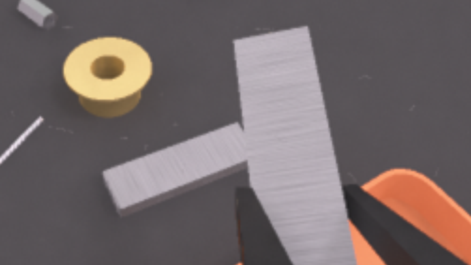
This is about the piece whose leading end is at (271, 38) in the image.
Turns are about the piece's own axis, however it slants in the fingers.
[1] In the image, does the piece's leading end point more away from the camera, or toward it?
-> Away
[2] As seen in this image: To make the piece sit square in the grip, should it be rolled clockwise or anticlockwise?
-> Clockwise
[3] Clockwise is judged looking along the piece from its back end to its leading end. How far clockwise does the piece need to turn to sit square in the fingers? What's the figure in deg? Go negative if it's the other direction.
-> 16
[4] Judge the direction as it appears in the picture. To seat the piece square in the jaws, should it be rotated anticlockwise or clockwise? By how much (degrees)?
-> 16 degrees clockwise
